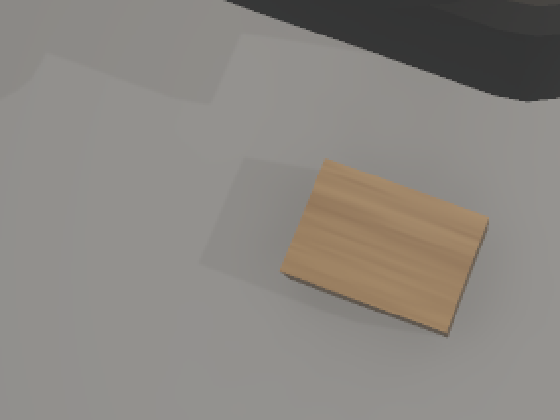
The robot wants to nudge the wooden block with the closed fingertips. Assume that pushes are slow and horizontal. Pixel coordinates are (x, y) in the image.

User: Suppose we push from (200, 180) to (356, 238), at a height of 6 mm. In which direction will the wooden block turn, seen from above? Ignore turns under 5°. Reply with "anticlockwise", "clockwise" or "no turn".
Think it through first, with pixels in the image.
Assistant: In the image, it goes mostly right.
The center of mass is at (387, 249).
The push's line passes through the center of mass.
Pushing right, through the center of mass, slides it with almost no turn.
Answer: no turn
